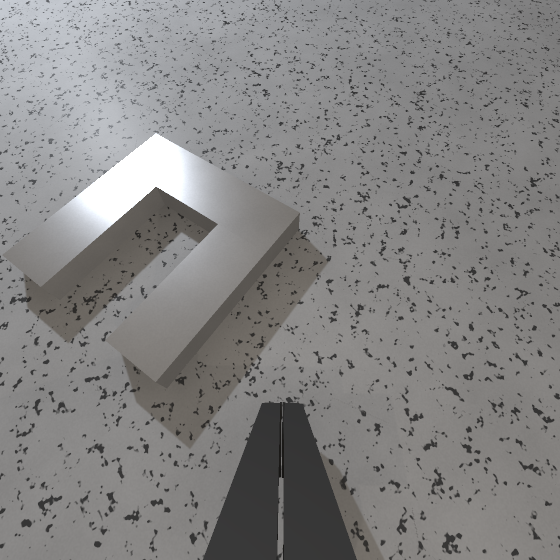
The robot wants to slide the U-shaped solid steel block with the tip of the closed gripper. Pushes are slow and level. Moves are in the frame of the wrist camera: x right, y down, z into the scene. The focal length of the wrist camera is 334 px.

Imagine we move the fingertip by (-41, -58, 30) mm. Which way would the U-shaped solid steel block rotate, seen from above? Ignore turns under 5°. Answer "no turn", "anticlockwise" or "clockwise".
no turn
